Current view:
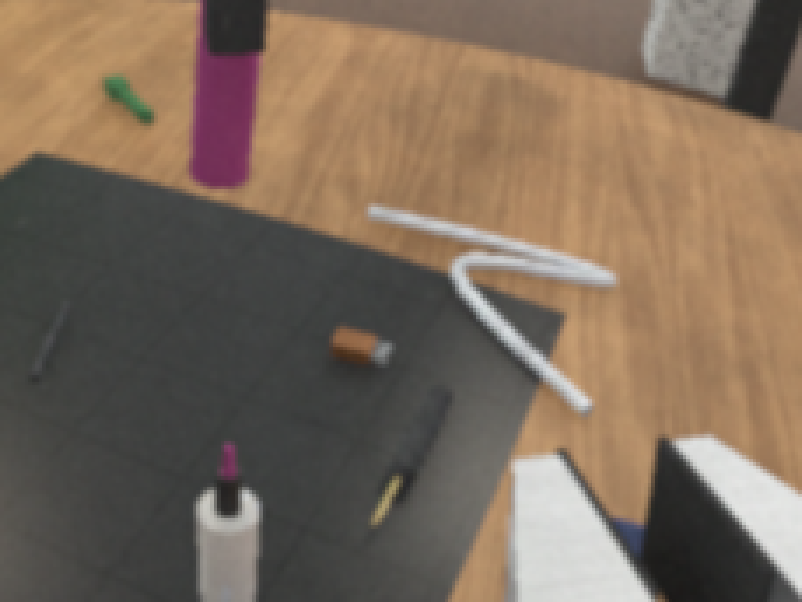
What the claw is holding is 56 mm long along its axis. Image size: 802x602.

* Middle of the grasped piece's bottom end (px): (219, 175)
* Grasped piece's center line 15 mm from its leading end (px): (224, 98)
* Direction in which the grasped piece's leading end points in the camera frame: [-0.11, 0.69, 0.71]
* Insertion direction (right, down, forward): [-0.06, 0.69, 0.72]
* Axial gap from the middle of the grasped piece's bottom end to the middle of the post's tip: 69 mm
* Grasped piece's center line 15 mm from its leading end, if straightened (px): (220, 98)
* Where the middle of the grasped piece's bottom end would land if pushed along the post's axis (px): (217, 446)
